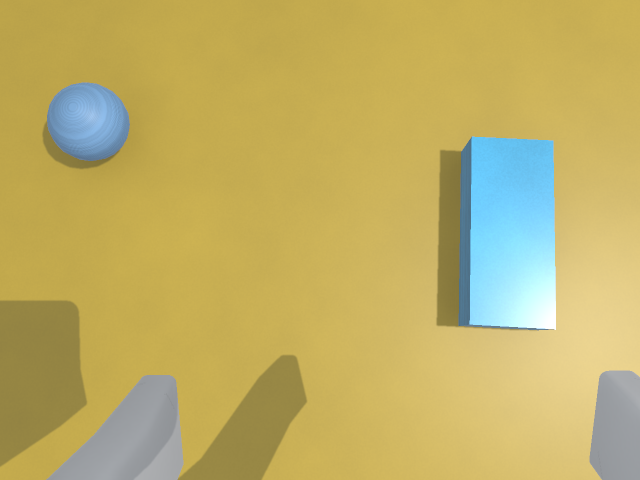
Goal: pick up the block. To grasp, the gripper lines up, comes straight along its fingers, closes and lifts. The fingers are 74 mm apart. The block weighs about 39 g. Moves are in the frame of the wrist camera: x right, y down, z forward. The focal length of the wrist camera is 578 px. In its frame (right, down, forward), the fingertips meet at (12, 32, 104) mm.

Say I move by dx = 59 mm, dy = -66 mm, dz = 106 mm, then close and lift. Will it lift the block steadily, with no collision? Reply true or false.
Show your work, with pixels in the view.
Open fingertips: (413, 149) and (618, 146)
Their height above the table: 33 mm
Way in: clear.
Between the pads: nothing. They close 11 mm short of it.
Answer: false

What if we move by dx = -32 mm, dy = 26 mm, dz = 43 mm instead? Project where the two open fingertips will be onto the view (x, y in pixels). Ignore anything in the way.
(94, 471) and (386, 469)

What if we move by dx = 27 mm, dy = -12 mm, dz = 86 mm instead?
(324, 305) and (550, 302)
